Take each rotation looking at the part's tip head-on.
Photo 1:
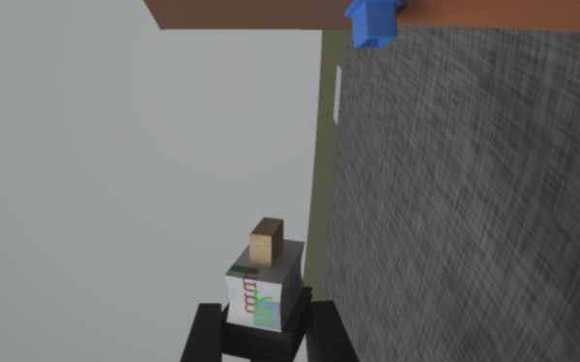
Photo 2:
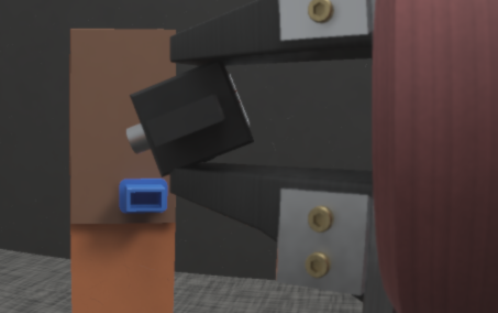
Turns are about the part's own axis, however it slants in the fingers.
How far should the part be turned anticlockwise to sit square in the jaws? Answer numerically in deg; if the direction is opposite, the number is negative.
+21.5
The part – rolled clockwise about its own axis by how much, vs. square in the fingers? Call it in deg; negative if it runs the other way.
+21.5
